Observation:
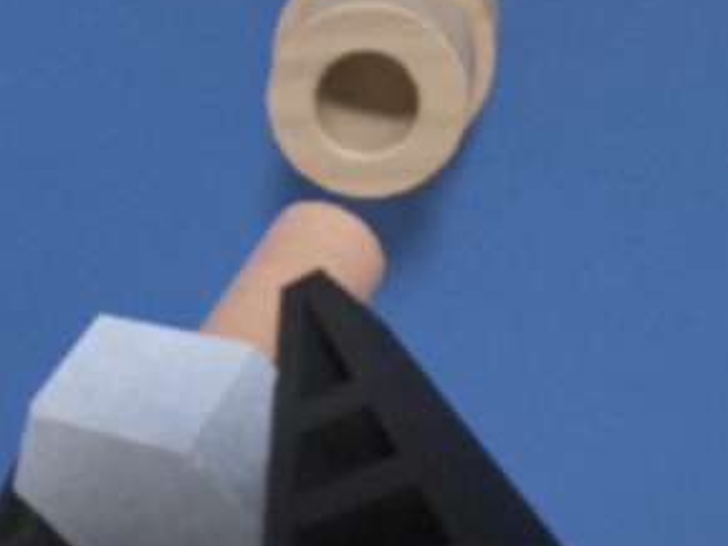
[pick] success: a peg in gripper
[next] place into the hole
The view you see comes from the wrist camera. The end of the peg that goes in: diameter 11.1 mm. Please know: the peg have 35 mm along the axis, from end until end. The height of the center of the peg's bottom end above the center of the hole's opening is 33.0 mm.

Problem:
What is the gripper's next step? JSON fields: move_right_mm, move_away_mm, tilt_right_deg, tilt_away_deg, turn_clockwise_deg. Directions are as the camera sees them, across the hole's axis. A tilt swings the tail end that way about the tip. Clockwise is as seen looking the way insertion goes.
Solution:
{"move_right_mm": -1.3, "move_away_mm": 1.1, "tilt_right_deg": 11, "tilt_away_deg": -15, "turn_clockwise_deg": 0}
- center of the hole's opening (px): (364, 107)
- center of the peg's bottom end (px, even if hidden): (330, 246)
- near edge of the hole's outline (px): (381, 57)
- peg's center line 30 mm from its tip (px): (176, 484)
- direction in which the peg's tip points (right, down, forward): [0.46, -0.73, 0.50]
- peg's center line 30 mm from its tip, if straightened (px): (262, 452)
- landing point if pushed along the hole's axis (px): (379, 101)
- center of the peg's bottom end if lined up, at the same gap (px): (313, 251)
